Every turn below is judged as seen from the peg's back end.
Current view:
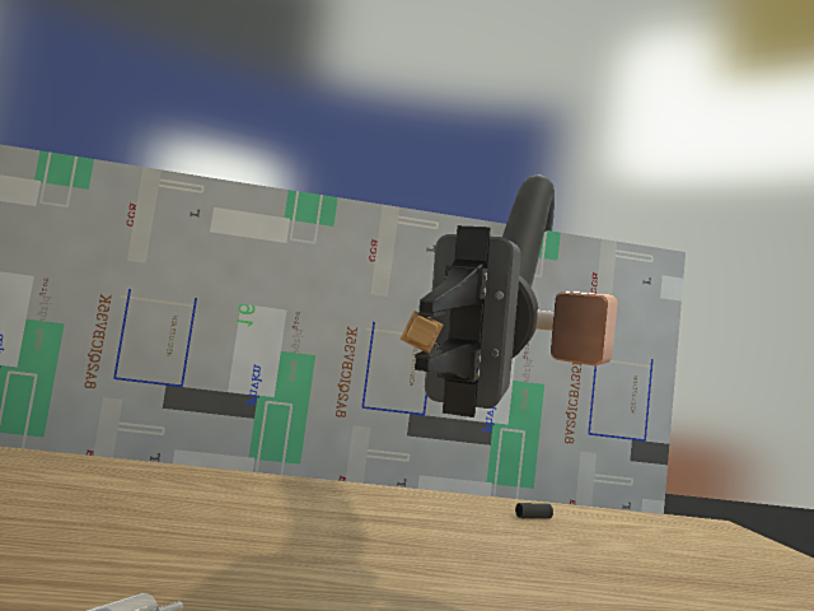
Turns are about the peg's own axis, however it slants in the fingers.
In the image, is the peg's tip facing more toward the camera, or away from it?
toward
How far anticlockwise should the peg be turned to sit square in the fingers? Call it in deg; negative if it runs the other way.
-22
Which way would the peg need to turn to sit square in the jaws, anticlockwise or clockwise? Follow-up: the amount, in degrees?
clockwise, 22°
